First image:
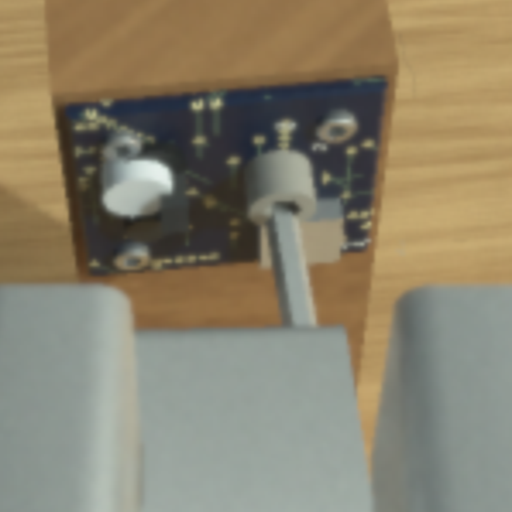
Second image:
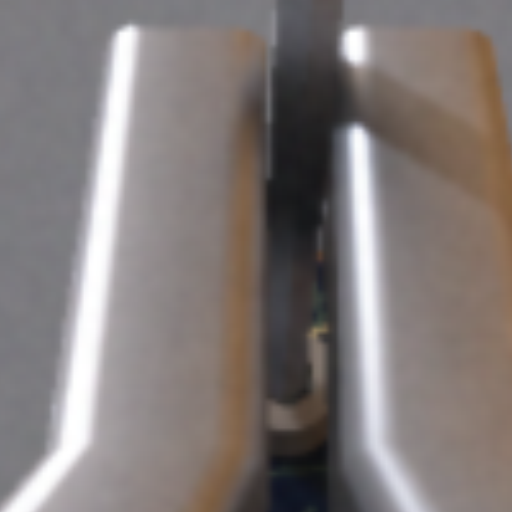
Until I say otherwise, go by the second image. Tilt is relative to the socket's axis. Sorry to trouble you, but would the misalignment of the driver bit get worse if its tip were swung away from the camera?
No

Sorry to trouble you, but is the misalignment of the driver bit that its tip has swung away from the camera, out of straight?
No
